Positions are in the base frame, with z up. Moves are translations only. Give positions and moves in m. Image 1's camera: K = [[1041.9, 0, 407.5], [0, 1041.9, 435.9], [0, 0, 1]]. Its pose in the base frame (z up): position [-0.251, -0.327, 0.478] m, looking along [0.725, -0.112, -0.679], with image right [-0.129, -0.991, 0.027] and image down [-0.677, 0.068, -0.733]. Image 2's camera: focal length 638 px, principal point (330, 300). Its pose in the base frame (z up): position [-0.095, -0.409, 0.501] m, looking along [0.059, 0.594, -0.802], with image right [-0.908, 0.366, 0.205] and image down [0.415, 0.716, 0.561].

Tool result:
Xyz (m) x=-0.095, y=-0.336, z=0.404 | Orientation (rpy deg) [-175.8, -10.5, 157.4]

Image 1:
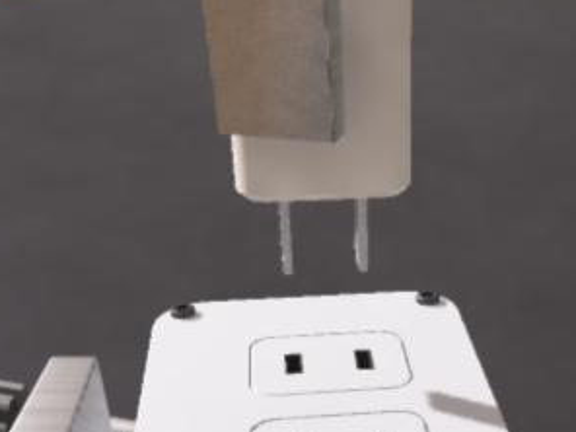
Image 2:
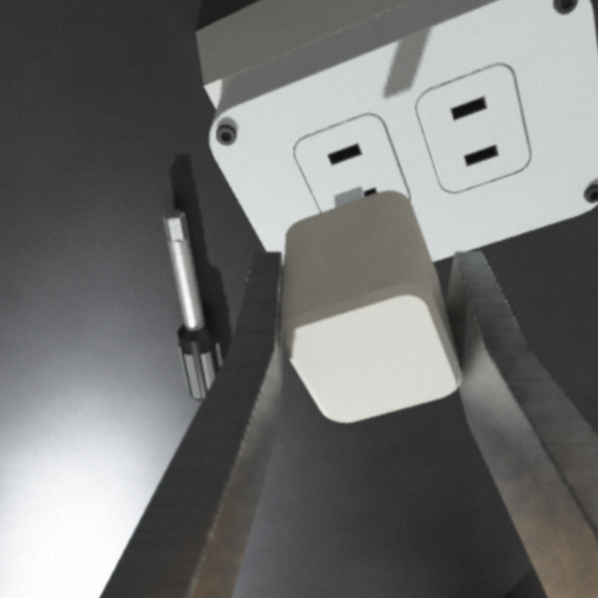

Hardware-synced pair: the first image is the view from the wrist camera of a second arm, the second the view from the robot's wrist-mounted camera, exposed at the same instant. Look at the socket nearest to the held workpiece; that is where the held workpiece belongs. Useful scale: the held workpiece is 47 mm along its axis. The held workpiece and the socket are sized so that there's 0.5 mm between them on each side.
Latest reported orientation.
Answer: [-175.8, -10.5, 157.4]
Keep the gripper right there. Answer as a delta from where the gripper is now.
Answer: x=0.000, y=0.000, z=0.000
